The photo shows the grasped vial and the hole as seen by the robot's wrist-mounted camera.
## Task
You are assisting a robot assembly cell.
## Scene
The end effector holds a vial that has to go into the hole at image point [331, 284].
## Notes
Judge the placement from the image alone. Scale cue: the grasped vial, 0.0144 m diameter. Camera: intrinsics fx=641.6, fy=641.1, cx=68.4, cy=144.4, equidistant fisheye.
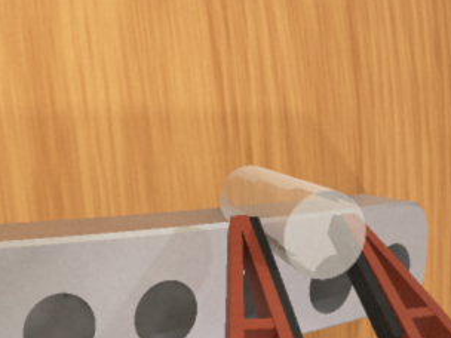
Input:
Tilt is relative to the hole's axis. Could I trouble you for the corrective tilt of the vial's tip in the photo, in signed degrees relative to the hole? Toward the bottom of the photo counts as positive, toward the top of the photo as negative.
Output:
+7°
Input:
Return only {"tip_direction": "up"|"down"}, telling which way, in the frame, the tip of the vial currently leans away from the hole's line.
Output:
{"tip_direction": "up"}
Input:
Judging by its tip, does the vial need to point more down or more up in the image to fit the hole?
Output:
down
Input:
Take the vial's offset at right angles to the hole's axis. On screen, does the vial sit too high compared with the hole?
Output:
Yes
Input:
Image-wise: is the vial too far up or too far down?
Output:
Too far up
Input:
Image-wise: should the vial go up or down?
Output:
Down
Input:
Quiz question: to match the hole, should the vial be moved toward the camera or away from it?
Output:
Away from it
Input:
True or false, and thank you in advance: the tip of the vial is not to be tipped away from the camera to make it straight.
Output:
True
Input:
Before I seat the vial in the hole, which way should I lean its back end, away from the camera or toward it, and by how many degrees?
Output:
Away from the camera, by 20 degrees.
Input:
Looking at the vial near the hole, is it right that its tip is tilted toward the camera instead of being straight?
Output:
No
